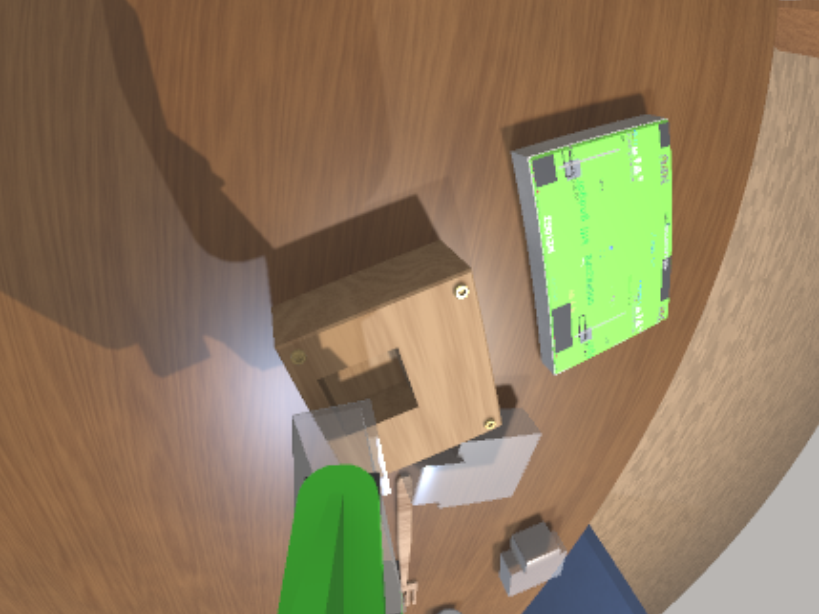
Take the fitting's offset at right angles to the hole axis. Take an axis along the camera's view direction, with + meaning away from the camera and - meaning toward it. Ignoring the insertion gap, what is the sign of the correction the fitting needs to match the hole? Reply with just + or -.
-
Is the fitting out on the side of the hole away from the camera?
Yes
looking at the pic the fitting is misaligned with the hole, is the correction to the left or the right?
to the right
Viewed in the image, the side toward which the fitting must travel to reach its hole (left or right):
Right
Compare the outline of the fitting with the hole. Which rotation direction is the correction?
Counterclockwise
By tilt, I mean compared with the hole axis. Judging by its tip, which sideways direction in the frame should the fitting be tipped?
Left
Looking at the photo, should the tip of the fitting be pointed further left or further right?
It should be pointed further left.
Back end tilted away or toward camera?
toward
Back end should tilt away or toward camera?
away
